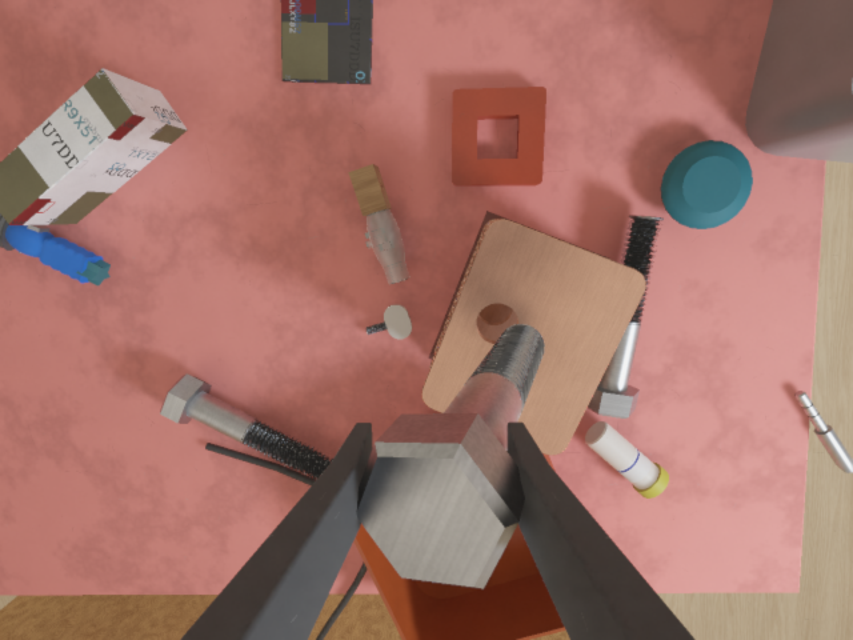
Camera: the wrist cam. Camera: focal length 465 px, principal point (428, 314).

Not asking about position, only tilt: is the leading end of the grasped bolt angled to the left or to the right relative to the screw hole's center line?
Right
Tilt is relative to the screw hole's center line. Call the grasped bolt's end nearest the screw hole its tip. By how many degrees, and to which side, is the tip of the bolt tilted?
14° to the right
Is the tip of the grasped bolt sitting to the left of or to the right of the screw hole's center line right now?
Right
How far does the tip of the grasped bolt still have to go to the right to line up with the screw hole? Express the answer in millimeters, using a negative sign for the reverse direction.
-10
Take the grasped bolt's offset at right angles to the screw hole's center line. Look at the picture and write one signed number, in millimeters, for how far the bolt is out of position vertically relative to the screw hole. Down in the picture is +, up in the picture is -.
+4 mm
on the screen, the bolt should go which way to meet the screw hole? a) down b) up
b
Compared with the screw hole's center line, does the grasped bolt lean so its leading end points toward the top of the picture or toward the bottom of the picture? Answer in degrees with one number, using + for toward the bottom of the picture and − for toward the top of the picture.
-2
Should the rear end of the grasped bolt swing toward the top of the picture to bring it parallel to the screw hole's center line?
Yes
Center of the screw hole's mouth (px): (497, 324)
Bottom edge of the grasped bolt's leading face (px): (521, 364)
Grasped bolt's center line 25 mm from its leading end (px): (512, 363)
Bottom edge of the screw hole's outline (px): (496, 344)
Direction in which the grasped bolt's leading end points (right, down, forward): [0.34, -0.22, 0.91]
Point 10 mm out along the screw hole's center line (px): (498, 328)
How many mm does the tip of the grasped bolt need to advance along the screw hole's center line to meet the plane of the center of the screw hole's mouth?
Unclear when looking along the axis: roughly 3 to 27 mm. A side view would settle it.
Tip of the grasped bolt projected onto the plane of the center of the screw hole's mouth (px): (517, 331)
